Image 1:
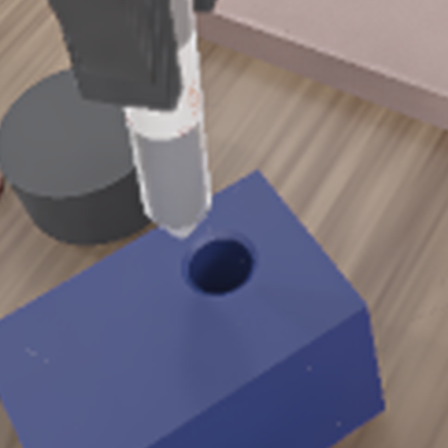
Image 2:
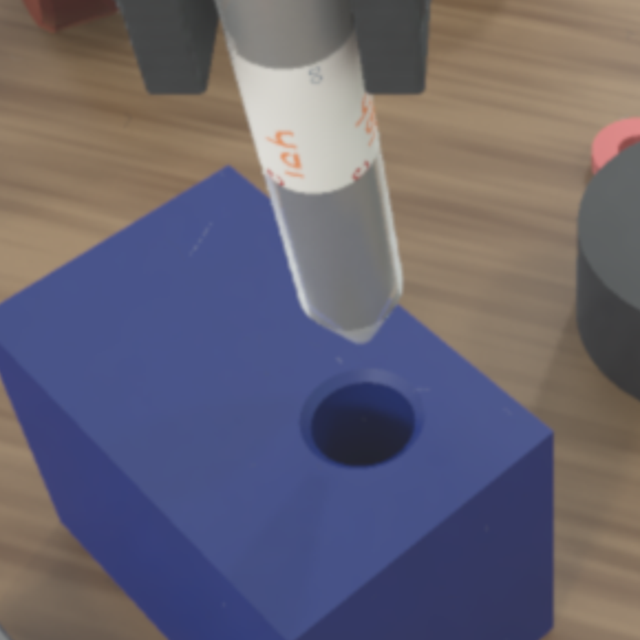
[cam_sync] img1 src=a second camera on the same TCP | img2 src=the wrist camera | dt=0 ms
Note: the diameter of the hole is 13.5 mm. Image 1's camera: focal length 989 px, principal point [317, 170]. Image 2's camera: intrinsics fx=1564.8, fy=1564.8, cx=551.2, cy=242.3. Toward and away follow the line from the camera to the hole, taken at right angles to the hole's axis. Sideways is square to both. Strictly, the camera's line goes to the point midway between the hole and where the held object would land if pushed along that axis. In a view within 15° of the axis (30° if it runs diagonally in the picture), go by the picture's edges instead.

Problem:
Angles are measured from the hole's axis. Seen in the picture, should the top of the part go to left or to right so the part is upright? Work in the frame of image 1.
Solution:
left

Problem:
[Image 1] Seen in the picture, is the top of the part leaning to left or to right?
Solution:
right

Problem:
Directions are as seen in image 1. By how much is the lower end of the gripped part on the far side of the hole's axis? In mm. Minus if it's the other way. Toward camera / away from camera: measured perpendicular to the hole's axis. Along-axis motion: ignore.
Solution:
3.5

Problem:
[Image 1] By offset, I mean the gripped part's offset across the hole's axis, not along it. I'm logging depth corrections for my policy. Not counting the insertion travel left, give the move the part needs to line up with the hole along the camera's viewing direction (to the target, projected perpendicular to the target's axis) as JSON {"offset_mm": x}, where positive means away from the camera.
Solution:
{"offset_mm": -3.5}

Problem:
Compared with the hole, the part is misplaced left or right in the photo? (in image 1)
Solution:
Left

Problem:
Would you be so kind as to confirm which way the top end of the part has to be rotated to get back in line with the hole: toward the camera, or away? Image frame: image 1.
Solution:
Away

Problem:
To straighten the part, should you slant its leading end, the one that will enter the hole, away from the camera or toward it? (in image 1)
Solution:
toward

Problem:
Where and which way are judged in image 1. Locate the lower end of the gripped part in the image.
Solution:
[182, 231]

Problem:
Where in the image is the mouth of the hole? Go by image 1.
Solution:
[219, 262]

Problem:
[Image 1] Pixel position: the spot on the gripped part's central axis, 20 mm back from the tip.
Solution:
[173, 174]

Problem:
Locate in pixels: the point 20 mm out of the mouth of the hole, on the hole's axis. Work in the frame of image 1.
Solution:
[197, 206]

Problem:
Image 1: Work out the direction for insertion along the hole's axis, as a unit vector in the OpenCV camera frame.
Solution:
[0.12, 0.60, 0.79]

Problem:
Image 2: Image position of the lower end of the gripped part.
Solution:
[361, 332]

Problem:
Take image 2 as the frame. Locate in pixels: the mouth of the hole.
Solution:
[362, 417]

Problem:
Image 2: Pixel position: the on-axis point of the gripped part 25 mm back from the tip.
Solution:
[336, 221]

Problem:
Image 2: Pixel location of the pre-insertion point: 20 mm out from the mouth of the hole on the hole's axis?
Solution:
[347, 316]

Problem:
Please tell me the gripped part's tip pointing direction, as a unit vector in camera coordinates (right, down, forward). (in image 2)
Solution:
[0.01, 0.55, 0.84]

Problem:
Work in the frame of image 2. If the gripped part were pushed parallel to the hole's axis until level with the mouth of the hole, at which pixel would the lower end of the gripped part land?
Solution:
[368, 381]

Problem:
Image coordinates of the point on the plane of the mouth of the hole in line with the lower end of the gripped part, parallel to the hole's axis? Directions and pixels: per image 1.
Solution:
[193, 258]
